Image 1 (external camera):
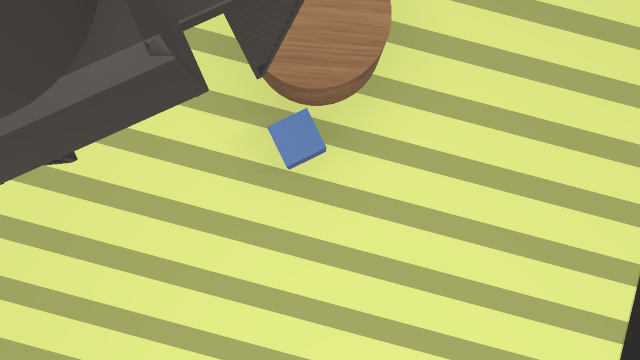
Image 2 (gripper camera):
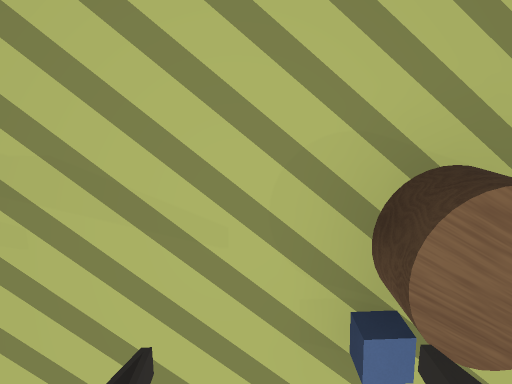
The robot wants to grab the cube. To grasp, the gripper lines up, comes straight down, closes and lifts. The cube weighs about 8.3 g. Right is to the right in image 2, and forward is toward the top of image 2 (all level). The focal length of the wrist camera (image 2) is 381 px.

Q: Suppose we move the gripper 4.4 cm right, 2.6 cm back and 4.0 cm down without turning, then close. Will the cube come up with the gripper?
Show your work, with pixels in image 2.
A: Open fingertips: (286, 352) and (475, 350)
Their height above the table: 1.6 cm
Way in: clear.
The fingers overlap it by 0.5 cm from their tips.
Width at the pads: 2.0 cm
Once gripped, the pads press on it head-on.
Weight: about 8.3 g
Center of mass: (380, 346), 0.1 cm horizontally from the middle of where it's gripped
The pads can hold that.
Answer: Yes.
